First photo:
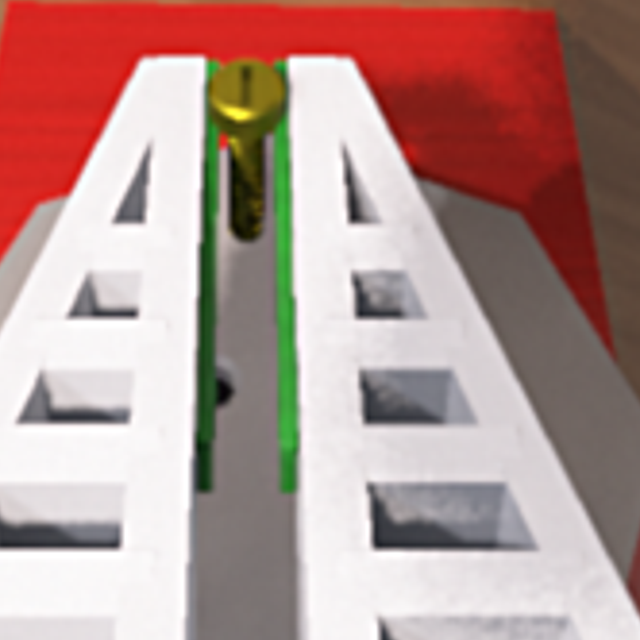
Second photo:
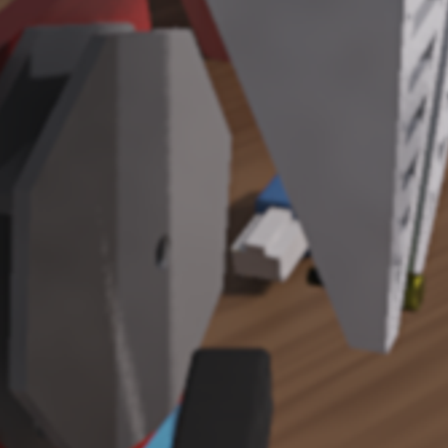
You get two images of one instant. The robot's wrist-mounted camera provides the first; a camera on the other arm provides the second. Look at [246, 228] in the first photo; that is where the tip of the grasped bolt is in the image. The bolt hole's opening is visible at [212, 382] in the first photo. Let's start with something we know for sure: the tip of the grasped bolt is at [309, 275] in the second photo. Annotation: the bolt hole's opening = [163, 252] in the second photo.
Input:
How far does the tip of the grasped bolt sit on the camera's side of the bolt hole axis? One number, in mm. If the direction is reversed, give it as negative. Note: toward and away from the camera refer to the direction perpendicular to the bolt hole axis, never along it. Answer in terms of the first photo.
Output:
2.5
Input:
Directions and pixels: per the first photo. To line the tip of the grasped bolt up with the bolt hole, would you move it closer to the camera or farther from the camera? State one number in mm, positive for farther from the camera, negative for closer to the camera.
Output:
2.5
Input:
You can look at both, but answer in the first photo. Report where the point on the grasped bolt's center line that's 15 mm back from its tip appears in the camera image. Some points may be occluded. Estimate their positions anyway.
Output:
[246, 99]
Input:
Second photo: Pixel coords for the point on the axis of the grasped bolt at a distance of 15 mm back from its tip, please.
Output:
[409, 291]
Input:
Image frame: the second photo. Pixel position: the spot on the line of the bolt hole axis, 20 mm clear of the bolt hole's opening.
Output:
[287, 272]
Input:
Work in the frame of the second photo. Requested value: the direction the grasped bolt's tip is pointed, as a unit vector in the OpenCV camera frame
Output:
[-0.96, -0.15, 0.25]
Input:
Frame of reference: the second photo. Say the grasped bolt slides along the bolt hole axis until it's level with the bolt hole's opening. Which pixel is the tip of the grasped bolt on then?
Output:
[152, 250]
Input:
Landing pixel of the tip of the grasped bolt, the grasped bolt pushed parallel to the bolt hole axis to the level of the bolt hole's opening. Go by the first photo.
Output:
[246, 406]
